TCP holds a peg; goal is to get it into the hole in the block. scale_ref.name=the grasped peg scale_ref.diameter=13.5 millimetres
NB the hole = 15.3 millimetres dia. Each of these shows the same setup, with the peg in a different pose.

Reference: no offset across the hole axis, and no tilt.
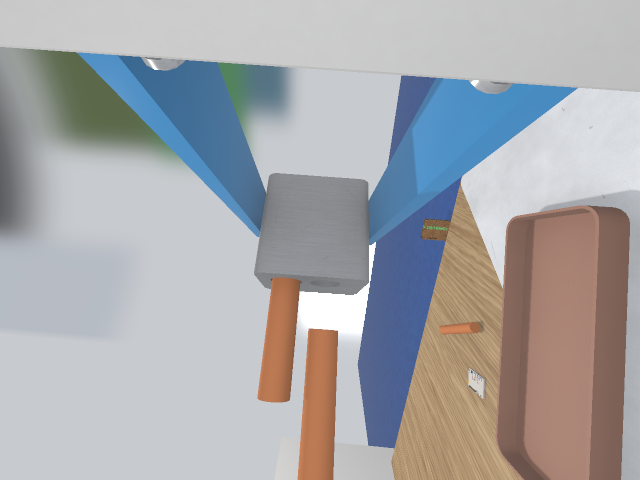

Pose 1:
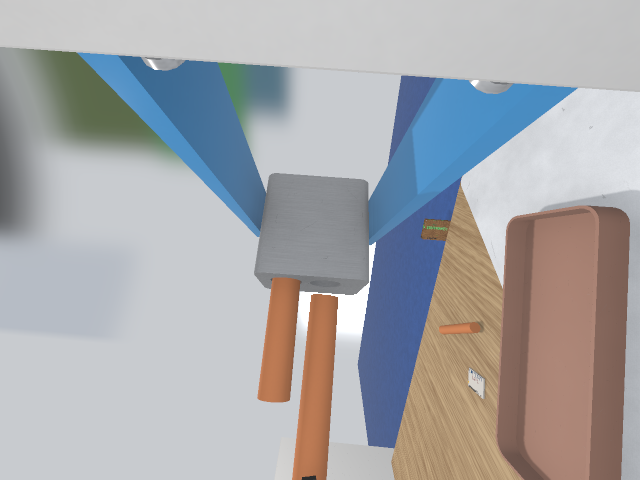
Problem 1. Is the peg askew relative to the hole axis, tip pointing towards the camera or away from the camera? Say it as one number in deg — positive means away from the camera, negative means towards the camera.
-1

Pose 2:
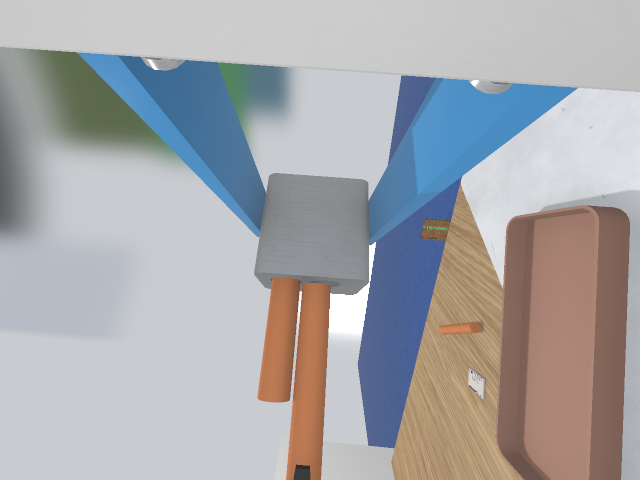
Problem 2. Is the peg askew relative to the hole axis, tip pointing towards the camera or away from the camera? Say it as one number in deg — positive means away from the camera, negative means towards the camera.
-3

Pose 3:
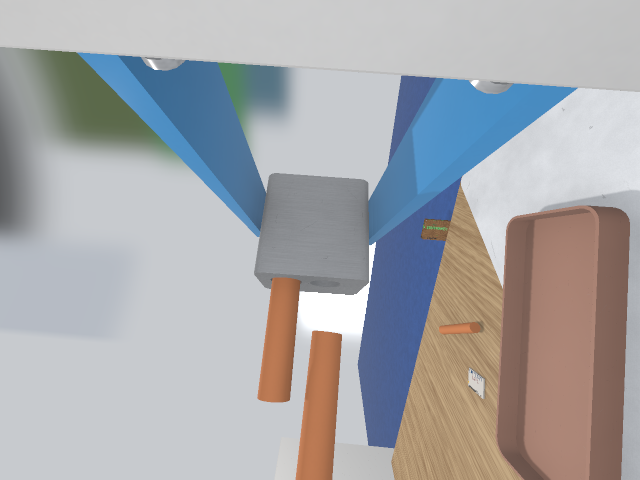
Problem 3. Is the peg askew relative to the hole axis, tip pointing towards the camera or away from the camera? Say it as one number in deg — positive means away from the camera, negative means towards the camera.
+3

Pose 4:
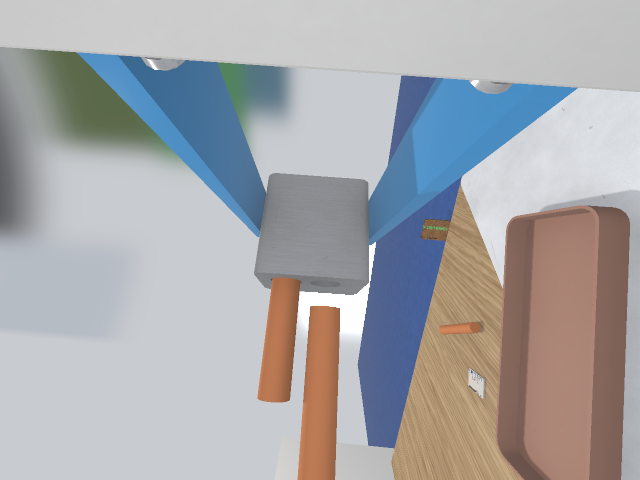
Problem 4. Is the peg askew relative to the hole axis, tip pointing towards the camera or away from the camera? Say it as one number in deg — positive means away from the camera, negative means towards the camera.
0

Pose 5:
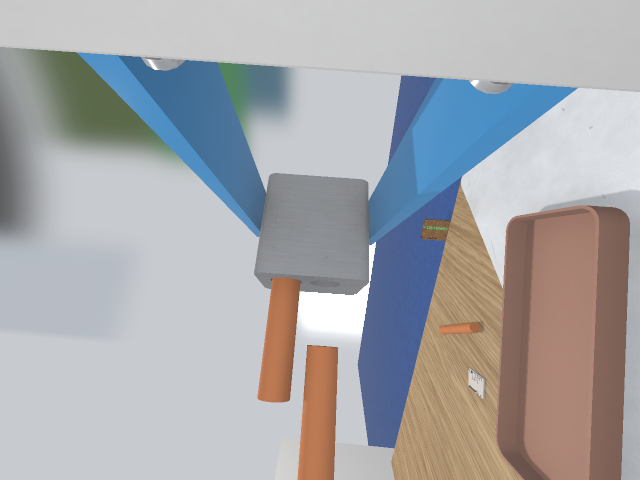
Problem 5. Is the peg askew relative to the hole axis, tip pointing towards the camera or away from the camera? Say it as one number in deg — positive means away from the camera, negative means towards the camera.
0

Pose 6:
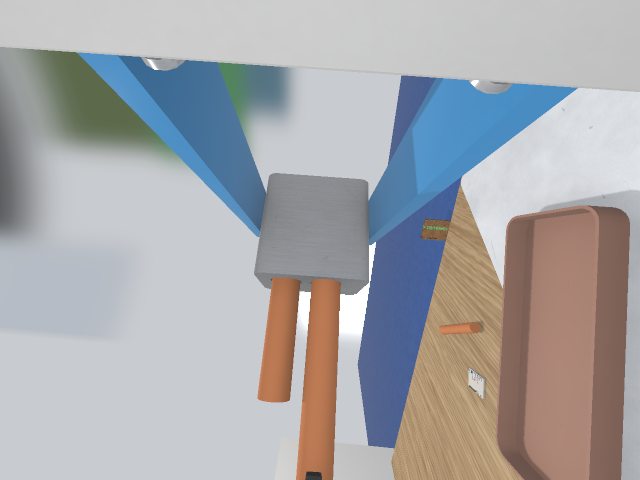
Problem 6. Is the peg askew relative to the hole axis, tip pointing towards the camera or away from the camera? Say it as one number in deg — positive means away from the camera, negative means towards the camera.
0

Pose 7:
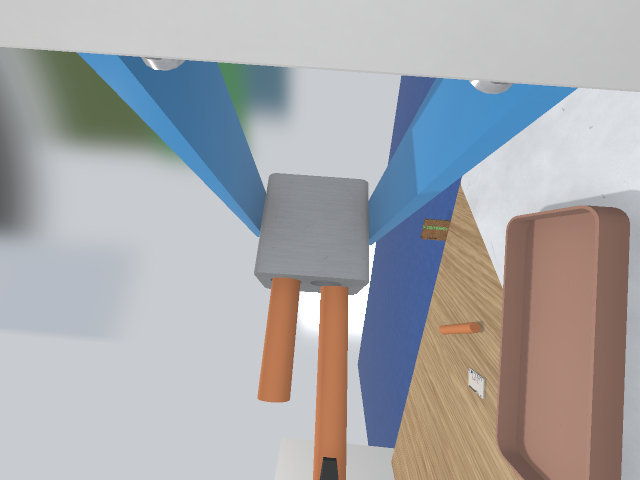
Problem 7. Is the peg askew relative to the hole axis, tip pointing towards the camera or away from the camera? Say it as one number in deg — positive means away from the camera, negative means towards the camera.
-6
